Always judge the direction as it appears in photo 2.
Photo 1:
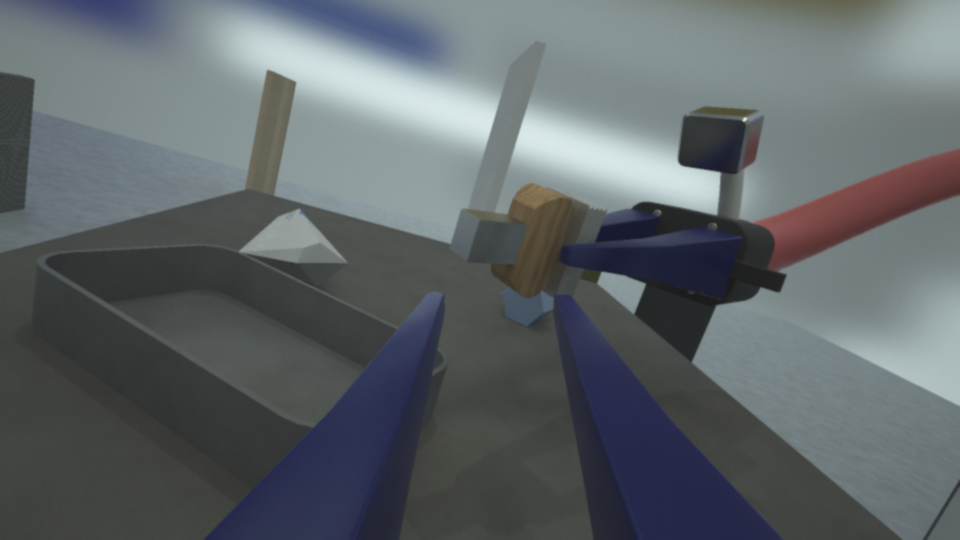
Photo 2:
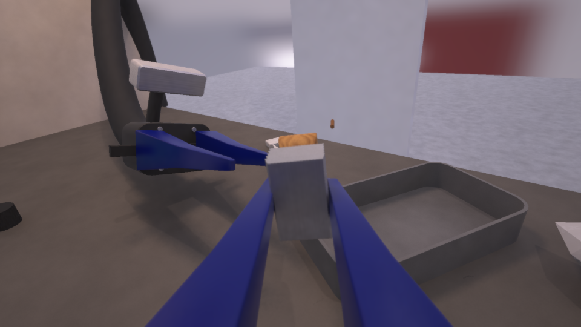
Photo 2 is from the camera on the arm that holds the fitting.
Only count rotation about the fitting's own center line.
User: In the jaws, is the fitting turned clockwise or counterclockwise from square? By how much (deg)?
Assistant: Counterclockwise, 7 degrees

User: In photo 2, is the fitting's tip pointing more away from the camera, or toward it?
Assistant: Away
